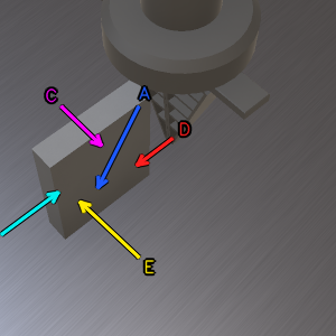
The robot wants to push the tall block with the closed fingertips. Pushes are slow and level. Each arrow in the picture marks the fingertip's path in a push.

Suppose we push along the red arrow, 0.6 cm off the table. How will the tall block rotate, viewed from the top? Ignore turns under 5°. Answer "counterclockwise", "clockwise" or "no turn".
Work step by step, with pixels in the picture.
The push goes from (171, 138) to (137, 164).
In the picture, it goes mostly left.
The center of mass is at (96, 163). Projected to the push's height, it's at (99, 193).
The push's line passes through the center of mass.
Pushing left, through the center of mass, slides it with almost no turn.
Answer: no turn
